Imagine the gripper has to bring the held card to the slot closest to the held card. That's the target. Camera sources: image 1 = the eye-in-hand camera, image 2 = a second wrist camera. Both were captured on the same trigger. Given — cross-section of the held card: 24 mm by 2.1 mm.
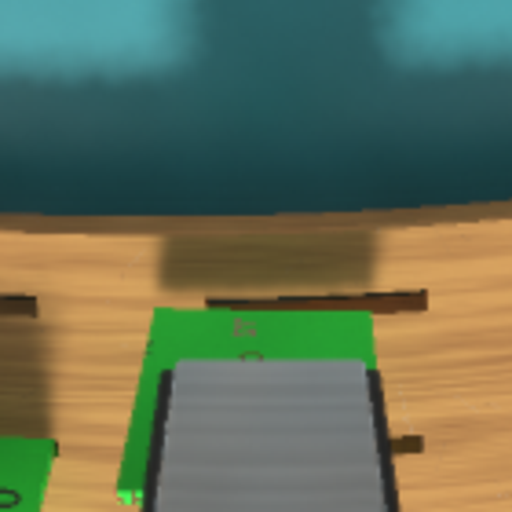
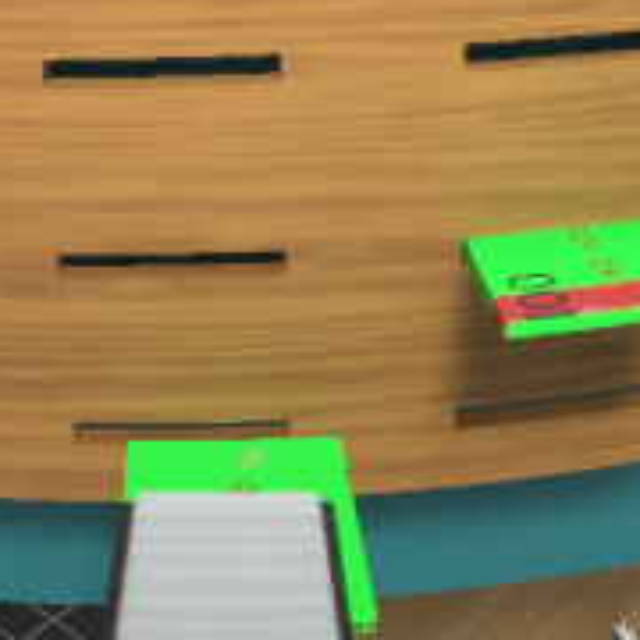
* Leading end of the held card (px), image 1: (262, 317)
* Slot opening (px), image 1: (317, 306)
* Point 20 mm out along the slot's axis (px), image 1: (324, 413)
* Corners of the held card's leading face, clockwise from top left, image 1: (154, 306), (371, 309), (370, 324), (155, 321)
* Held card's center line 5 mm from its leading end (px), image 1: (261, 341)
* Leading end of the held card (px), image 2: (234, 446)
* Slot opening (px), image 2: (181, 434)
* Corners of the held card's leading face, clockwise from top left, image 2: (128, 439), (339, 436), (338, 450), (129, 453)
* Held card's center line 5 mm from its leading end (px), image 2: (235, 471)
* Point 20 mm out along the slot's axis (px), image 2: (174, 537)
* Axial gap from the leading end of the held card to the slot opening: 2.3 mm
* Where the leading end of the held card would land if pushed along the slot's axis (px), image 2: (234, 435)
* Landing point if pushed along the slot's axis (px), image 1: (262, 305)
